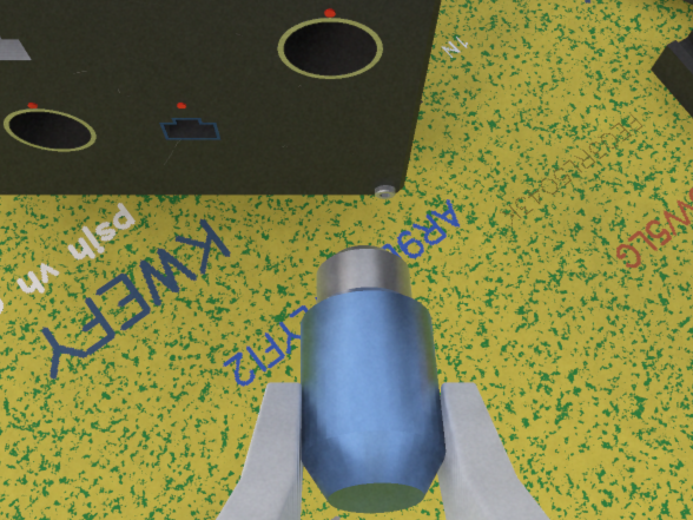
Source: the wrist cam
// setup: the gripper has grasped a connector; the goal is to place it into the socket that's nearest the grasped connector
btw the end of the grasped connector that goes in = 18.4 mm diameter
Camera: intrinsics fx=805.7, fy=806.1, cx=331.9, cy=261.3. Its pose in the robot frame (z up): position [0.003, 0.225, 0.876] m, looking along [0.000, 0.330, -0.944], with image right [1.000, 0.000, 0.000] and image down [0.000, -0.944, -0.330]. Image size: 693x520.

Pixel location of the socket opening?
(330, 50)

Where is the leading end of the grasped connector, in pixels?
(362, 263)

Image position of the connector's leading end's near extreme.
(362, 245)

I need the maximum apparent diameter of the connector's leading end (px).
64 px

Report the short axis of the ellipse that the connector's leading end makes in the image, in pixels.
36 px

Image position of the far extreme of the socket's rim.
(331, 75)

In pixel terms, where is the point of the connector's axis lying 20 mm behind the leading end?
(367, 353)

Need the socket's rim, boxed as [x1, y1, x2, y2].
[283, 21, 377, 75]

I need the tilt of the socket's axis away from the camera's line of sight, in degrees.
56°

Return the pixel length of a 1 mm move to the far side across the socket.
2.9

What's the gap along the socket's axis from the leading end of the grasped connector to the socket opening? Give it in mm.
41.4 mm

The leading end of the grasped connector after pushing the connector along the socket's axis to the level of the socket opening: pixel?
(359, 82)

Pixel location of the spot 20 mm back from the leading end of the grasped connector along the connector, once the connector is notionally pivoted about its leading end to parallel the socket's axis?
(363, 362)

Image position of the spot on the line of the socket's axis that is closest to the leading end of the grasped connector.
(330, 242)

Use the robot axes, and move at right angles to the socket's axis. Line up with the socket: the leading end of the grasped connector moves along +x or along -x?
-x

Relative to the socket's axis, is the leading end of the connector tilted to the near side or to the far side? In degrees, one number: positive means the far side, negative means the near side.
15

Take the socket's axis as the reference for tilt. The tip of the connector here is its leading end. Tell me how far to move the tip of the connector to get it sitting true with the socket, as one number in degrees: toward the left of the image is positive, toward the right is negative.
-2°

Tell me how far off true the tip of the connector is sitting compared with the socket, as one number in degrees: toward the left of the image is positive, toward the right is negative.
2°

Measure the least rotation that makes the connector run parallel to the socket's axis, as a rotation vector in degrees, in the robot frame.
[15, 0, -2]

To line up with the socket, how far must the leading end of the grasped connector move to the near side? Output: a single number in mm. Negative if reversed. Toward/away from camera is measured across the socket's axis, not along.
12.3

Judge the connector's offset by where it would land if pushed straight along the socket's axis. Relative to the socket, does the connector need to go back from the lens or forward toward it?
Forward toward the lens, 12.3 mm.

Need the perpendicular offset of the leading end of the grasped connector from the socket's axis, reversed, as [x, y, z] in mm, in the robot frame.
[-6.4, 0.0, 12.2]
